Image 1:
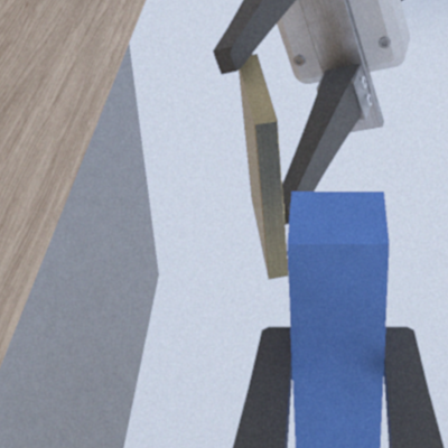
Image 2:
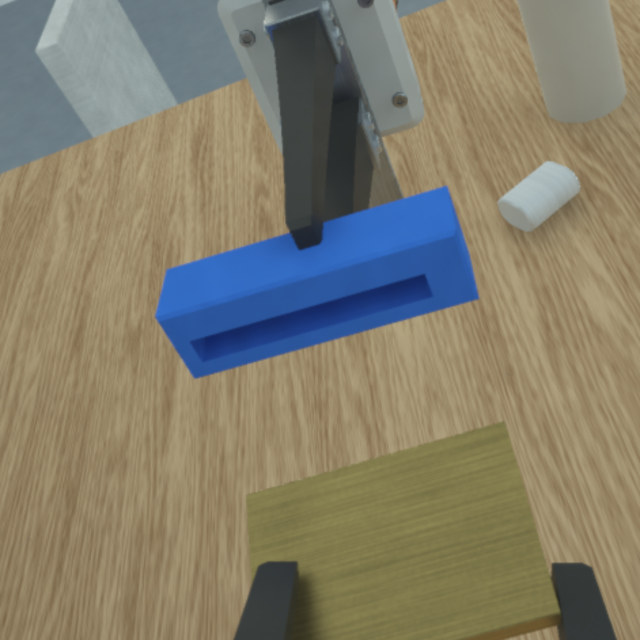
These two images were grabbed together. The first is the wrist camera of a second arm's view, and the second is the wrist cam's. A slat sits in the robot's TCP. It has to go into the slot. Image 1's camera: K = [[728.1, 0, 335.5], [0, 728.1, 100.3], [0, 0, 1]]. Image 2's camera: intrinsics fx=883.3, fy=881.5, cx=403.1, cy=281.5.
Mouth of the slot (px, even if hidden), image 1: [330, 315]
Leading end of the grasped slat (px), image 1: [272, 205]
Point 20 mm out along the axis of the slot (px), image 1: [331, 255]
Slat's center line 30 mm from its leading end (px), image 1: [256, 141]
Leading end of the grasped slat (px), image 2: [377, 464]
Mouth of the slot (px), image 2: [310, 319]
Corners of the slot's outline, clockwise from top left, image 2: [189, 341], [424, 273], [433, 296], [202, 362]
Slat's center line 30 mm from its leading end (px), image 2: [405, 624]
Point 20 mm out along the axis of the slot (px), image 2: [308, 387]
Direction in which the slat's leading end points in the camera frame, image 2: [-0.17, -0.75, 0.64]
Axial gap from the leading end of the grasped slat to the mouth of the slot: 29.3 mm
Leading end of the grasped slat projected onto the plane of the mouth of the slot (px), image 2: [371, 358]
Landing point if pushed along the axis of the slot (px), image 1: [262, 287]
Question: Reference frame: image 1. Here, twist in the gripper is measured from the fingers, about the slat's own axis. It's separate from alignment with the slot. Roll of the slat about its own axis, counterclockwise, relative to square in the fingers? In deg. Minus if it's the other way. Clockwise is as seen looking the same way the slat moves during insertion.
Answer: 13
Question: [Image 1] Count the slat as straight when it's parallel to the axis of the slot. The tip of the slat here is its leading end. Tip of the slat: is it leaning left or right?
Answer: Right.
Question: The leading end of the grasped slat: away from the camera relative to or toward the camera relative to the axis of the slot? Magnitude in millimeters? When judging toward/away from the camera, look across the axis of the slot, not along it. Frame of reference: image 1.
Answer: Toward, 7.1 mm
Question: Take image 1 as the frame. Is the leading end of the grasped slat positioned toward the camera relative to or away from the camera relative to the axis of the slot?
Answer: Toward
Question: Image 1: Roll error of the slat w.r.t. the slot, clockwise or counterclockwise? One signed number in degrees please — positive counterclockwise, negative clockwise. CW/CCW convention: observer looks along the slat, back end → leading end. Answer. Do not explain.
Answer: -1
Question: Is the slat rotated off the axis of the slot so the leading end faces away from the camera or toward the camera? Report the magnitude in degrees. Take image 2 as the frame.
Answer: Toward, 12°
